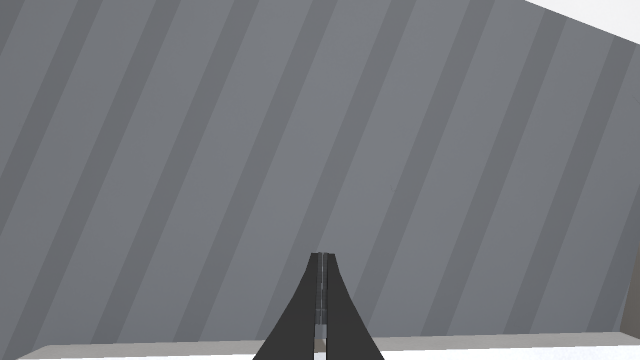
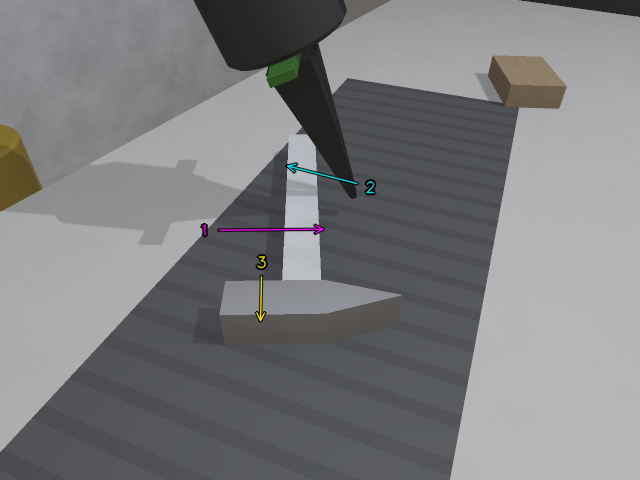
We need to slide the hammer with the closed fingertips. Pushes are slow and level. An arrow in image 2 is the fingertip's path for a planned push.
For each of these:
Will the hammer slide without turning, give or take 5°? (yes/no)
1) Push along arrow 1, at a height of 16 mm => no
